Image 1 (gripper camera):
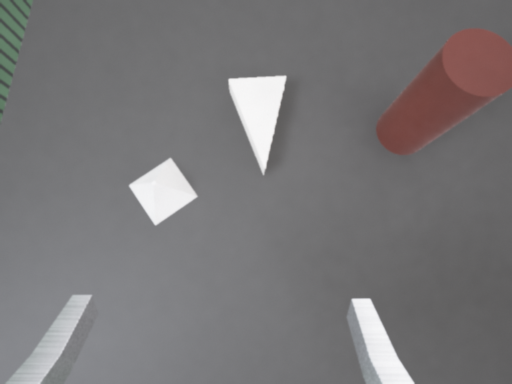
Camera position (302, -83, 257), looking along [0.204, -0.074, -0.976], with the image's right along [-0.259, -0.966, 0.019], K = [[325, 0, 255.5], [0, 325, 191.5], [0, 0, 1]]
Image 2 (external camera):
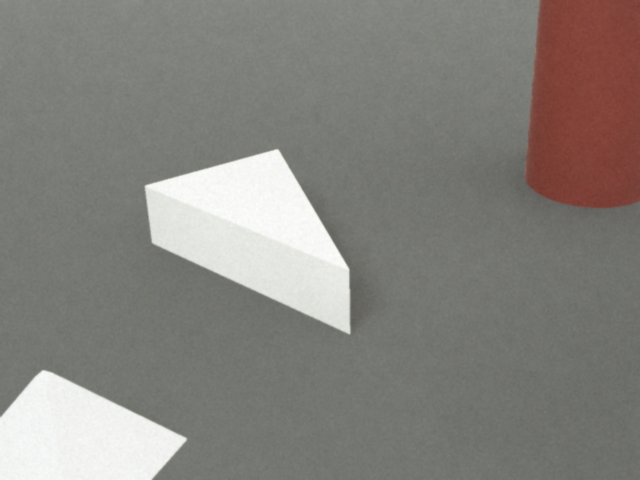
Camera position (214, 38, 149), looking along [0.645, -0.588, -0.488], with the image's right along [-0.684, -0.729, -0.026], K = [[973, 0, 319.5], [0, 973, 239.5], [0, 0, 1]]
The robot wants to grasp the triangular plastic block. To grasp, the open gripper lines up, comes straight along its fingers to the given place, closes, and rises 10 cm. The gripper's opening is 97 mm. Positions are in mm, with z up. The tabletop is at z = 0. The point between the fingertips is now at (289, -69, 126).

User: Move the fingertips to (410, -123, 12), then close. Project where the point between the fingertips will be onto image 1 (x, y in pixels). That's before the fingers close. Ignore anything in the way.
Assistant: (263, 118)

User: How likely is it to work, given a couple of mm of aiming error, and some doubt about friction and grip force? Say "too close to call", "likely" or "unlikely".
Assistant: likely
